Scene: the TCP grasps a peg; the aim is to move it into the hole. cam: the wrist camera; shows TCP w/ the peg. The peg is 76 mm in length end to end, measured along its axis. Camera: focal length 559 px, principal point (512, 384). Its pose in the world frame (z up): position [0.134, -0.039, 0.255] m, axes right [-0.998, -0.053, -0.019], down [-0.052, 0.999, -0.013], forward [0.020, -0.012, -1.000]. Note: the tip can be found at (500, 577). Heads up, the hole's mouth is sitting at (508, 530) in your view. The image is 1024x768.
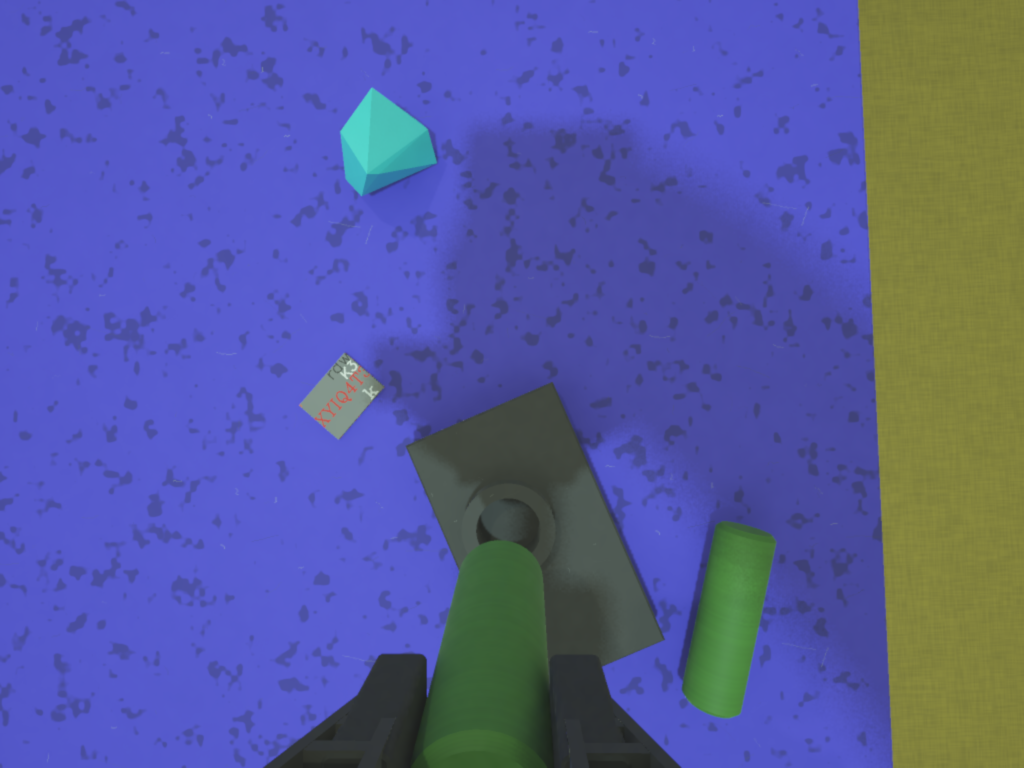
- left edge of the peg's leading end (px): (465, 576)
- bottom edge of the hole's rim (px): (508, 563)
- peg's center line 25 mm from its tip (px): (496, 625)
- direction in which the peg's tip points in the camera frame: [0.03, -0.14, 0.99]

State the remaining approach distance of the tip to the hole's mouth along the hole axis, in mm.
Hard to tell from nearly end-on: probably 39 to 63 mm. A look from the side would help.
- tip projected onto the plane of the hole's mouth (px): (506, 527)

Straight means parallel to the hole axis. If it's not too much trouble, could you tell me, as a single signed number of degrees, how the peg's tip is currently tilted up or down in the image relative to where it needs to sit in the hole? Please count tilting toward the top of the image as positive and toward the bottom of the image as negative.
+9°

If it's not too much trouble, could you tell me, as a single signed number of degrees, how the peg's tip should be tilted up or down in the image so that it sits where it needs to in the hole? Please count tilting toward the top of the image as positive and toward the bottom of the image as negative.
-9°

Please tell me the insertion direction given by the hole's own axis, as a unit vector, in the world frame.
[0.00, 0.00, -1.00]

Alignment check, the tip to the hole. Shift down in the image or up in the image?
down

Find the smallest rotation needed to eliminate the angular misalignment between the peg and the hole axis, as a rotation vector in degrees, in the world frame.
[9, 0, 0]

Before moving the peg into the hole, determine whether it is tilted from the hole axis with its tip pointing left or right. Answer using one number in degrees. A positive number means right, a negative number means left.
0

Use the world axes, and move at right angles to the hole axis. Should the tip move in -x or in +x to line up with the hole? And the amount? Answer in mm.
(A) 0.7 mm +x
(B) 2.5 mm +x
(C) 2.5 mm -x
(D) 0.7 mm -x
D
